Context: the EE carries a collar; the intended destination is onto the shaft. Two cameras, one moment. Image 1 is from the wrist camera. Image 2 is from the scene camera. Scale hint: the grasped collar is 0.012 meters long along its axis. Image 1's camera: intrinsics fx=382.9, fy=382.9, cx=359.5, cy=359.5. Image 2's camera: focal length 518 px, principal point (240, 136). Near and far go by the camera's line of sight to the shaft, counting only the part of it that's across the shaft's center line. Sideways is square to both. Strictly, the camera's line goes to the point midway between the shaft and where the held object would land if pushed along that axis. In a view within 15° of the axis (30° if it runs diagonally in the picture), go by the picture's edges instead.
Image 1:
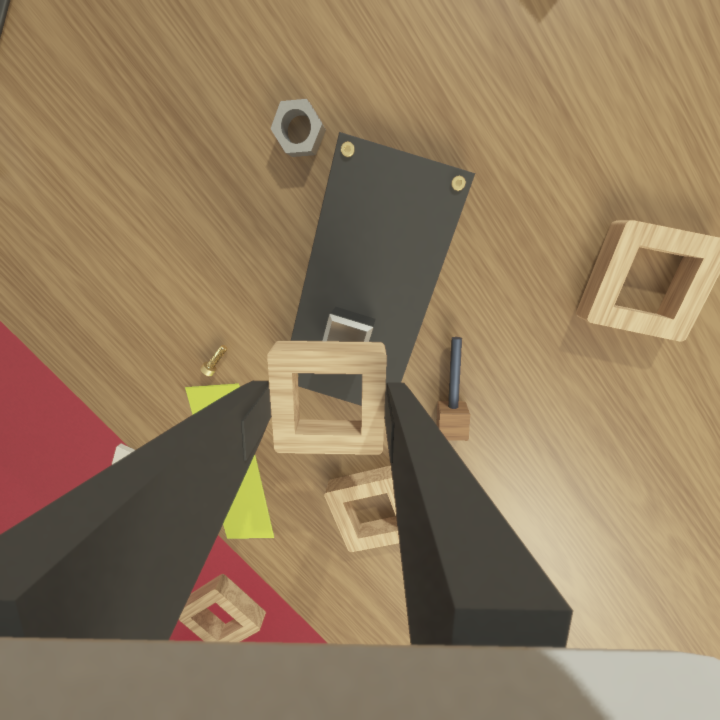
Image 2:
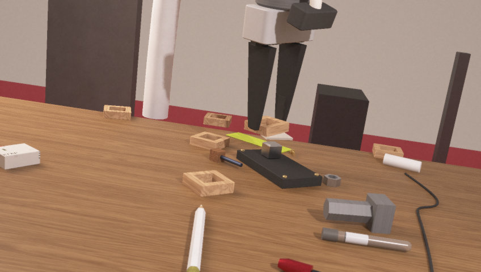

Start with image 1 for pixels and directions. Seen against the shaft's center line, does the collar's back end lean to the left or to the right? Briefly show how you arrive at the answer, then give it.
Leading end at (330, 391)
10 mm back along its center line: (328, 402)
If it were straight, that would be at (325, 401)
The difference has a component of 2.4 px to the right
At about 2.53 px/mm, that's 2.4 / 2.53 = 0.9 mm
Its back end leans asin(0.9 / 10) = 5° that way, so its leading end points to the left
Final answer: Right
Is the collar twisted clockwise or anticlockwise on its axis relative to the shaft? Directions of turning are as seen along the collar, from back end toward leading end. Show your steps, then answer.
Across its leading end, its midline runs from (277, 390) to (383, 392)
Matched to the shaft, that would run from (278, 378) to (380, 405)
So it's rolled about 15° anticlockwise
Final answer: Anticlockwise
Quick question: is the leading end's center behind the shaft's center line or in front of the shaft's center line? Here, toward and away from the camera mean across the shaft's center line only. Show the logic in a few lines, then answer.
Image 1: leading end at (330, 391), shaft at (344, 342)
Image 2: leading end at (266, 130), shaft at (272, 143)
Let g be the gap along the axis, d the offset away from image 1's camera, and s the offset to the right in image 1
s ≈ 3.1 mm
In image 1 it looks 21.2 mm out along the axis: 0.32 g + 0.95 d - 0.03 s = 21.2
In image 2 it looks 16.2 mm out along the axis: 0.97 g + 0.23 d - 0.11 s = 16.2
Solving: g = 12.8 mm, d = 18.1 mm
Final answer: Behind
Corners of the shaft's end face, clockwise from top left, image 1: (332, 320), (367, 331), (357, 364), (323, 353)
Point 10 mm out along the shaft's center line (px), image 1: (341, 349)
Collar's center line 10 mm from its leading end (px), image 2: (266, 123)
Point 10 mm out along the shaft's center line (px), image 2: (273, 135)
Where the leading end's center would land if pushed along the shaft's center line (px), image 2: (265, 139)
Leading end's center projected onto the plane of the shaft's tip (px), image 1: (335, 380)
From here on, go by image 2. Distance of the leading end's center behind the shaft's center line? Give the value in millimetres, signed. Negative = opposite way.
15.0
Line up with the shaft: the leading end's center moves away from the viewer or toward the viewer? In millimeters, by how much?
Toward, 15.0 mm
